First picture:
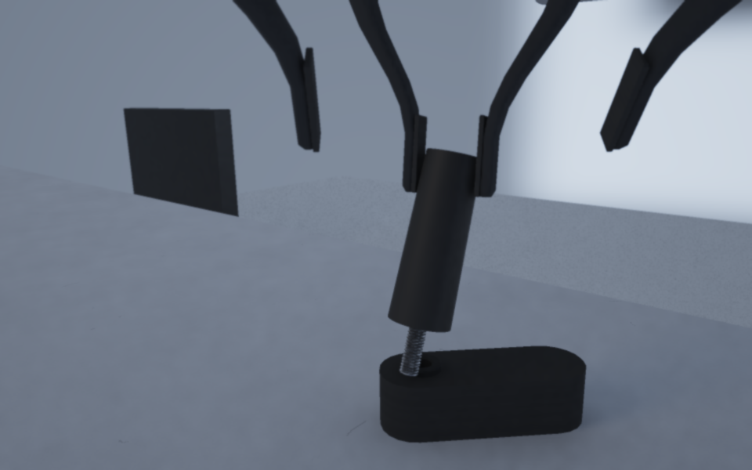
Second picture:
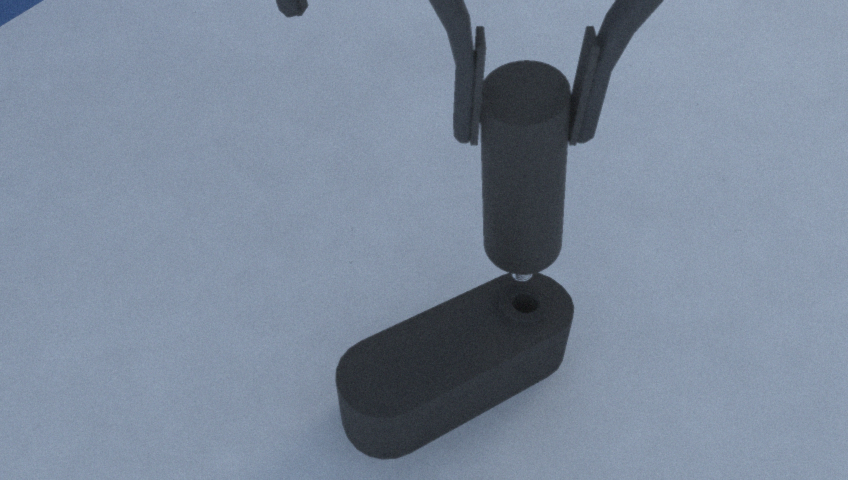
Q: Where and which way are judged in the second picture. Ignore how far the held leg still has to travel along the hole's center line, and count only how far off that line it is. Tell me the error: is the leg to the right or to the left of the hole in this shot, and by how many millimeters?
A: To the left, 2.0 millimeters
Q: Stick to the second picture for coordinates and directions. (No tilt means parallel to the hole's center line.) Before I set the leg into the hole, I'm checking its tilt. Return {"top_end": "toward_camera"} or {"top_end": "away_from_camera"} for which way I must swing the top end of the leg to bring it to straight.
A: {"top_end": "away_from_camera"}
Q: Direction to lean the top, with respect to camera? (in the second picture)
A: Away from the camera.
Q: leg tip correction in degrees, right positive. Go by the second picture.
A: -3.6
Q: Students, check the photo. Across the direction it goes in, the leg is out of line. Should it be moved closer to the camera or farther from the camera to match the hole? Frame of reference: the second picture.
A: Closer
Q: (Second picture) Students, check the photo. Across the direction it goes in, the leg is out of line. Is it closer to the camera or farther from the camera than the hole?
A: Farther
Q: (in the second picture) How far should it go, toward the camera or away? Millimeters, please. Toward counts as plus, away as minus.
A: +9.9 mm
